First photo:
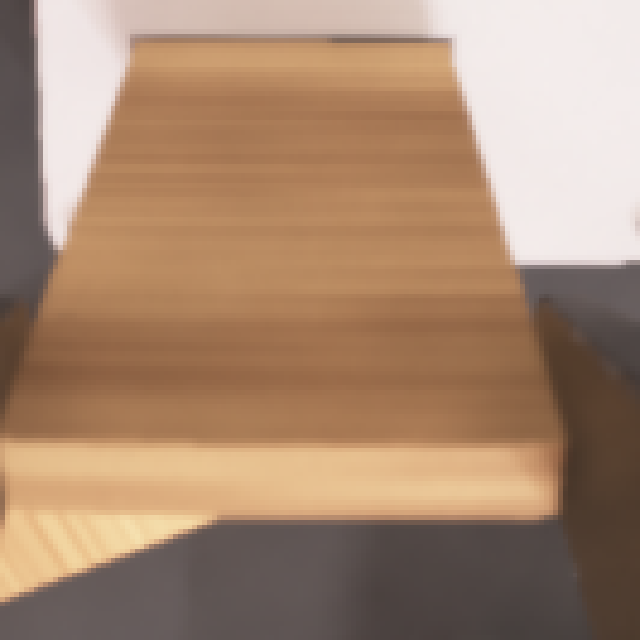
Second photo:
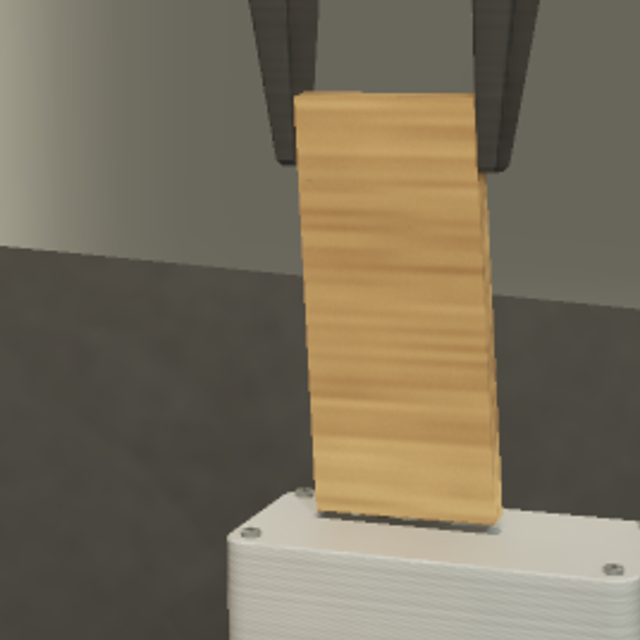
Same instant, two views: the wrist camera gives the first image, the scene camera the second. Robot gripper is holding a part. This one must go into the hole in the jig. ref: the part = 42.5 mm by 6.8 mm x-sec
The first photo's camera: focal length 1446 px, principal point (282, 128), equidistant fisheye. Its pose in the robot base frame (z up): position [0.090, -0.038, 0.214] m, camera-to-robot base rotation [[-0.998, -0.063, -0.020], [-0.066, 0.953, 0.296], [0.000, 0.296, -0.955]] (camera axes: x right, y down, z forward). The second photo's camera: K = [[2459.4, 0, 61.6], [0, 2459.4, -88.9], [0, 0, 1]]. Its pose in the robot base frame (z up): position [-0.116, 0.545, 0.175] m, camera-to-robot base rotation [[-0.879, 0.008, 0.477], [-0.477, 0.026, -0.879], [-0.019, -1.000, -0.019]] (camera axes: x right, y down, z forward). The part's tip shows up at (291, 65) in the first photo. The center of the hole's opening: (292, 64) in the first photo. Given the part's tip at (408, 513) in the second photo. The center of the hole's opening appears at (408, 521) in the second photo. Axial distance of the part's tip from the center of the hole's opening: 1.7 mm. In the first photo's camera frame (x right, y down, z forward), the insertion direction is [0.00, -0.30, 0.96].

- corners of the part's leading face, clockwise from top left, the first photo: (135, 41), (448, 42), (446, 89), (137, 88)
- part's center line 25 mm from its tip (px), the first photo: (290, 131)
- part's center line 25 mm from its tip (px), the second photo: (403, 407)
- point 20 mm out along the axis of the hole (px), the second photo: (407, 434)
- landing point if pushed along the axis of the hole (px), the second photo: (408, 520)
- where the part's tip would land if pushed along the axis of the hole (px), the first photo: (291, 62)
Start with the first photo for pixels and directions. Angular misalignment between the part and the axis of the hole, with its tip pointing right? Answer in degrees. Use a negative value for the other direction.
+1
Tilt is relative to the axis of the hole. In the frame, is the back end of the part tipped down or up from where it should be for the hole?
down
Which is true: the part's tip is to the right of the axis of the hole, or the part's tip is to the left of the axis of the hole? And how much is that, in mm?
0 mm
